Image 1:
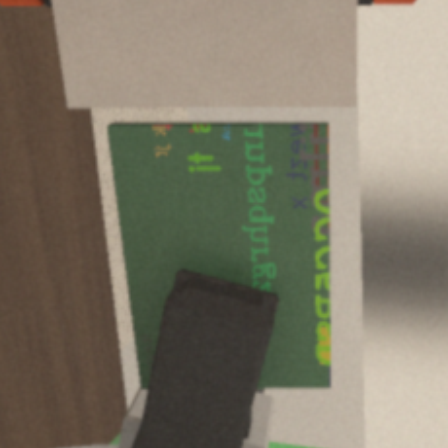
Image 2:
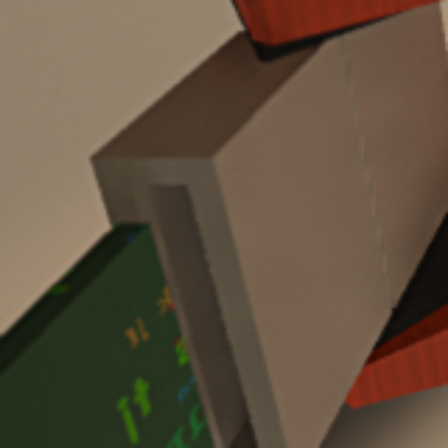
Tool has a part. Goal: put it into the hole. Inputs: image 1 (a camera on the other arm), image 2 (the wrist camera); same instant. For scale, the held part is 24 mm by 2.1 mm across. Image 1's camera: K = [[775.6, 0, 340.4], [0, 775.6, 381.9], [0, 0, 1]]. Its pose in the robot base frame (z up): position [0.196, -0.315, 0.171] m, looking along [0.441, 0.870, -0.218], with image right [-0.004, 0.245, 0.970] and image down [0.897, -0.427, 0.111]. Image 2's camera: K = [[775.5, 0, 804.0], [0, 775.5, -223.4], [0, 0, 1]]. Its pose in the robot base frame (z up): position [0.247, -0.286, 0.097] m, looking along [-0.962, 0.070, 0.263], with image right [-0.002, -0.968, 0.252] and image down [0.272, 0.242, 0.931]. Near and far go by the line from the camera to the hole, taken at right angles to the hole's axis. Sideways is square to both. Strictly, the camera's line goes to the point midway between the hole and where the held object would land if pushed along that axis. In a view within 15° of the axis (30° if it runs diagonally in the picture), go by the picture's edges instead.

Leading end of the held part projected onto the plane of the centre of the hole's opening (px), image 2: [201, 334]
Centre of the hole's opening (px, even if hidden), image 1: [217, 102]
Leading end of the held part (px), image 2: [178, 364]
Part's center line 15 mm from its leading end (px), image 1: [228, 256]
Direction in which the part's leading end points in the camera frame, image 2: [0.00, -0.28, 0.96]
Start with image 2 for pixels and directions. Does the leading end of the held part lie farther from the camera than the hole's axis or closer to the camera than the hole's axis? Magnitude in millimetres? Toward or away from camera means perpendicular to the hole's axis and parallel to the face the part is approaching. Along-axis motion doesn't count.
0.0 mm
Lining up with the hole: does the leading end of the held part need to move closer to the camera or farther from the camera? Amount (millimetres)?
0.0 mm
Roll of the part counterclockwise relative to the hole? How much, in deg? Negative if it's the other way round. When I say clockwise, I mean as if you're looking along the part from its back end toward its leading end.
0
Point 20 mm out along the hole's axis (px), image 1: [229, 280]
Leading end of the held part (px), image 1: [218, 122]
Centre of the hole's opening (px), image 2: [201, 334]
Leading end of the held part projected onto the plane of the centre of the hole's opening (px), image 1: [217, 102]
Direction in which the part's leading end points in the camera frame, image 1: [0.00, -0.90, -0.44]
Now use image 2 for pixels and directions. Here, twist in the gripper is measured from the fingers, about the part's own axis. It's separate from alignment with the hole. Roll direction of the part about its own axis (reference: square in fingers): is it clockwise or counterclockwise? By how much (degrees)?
0 degrees
